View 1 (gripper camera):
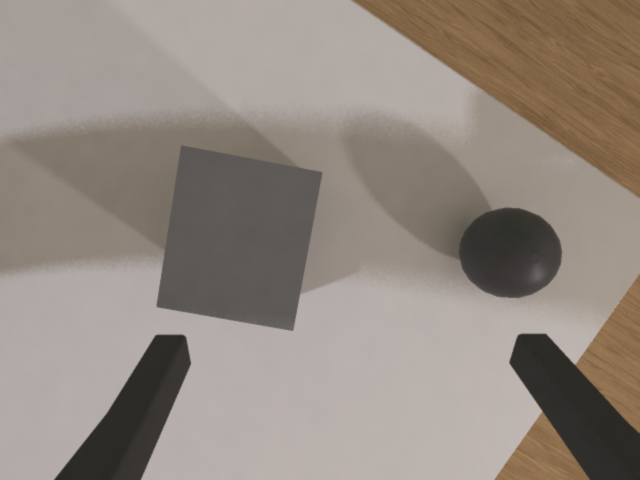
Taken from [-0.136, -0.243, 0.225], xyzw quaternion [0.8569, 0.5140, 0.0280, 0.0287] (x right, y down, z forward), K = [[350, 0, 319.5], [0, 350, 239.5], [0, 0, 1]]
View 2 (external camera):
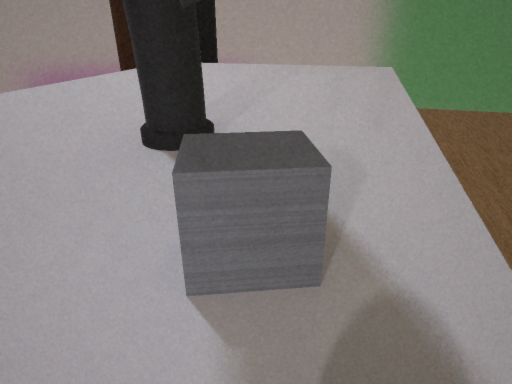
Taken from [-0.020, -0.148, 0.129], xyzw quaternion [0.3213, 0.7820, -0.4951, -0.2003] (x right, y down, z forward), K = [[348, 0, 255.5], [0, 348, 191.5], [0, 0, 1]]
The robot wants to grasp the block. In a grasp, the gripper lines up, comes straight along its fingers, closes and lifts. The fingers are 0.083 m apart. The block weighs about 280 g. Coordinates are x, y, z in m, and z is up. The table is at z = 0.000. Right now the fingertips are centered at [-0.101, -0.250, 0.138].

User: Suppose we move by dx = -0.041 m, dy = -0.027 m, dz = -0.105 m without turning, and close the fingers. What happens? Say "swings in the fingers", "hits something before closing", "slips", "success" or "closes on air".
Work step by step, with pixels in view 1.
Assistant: Open fingertips: [176, 232] and [328, 232]
Their height above the table: 0.033 m
Way in: clear.
The fingers overlap it by 0.041 m from their tips.
Width at the pads: 0.066 m
Once gripped, the pads press on it about 10° from head-on.
Weight: about 280 g
Center of mass: [252, 235]
The pads can hold that.
Answer: success

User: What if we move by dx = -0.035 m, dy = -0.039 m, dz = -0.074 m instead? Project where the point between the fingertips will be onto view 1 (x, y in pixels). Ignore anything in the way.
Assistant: [224, 261]

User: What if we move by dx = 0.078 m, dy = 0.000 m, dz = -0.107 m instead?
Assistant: [394, 392]

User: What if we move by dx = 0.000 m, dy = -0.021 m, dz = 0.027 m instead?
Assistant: [265, 460]

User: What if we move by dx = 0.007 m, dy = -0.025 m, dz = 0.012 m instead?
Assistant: [275, 447]
